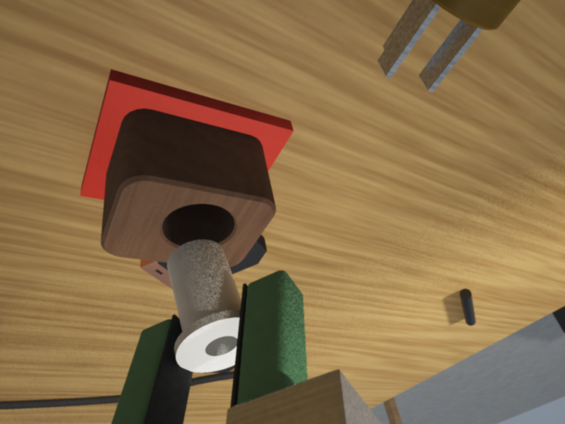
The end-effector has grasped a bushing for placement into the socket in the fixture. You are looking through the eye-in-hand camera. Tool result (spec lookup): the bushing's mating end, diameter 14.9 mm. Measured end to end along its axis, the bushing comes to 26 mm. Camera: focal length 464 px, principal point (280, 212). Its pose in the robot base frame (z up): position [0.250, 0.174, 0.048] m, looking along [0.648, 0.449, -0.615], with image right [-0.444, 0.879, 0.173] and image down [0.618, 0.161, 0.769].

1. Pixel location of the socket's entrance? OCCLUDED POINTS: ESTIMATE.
(199, 228)
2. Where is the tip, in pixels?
(196, 260)
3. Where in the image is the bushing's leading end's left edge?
(167, 266)
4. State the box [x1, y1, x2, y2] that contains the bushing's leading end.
[167, 239, 224, 279]
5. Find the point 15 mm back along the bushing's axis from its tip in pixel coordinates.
(209, 306)
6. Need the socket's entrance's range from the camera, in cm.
12.5 cm
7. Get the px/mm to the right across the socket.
3.8
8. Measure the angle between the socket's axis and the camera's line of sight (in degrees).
53
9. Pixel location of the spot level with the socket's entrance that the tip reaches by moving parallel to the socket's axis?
(194, 234)
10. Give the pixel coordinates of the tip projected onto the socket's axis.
(201, 254)
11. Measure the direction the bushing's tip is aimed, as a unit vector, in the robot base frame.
[0.18, -0.10, -0.98]
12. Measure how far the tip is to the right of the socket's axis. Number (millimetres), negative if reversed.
-1.4
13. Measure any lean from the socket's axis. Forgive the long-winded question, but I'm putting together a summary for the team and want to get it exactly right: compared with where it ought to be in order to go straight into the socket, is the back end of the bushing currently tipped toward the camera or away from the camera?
Toward
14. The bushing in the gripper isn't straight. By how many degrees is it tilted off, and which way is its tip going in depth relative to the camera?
8°, tip away from the camera
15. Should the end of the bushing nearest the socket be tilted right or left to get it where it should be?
right
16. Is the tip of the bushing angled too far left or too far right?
Too far left
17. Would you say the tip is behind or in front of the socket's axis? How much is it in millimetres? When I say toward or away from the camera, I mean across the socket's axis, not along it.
2.2 mm behind
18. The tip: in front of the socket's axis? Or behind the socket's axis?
Behind
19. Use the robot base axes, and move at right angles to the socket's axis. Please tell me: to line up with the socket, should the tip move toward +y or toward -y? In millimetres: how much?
0.5 mm +y
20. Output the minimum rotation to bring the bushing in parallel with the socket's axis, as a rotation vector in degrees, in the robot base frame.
[6, 10, 0]
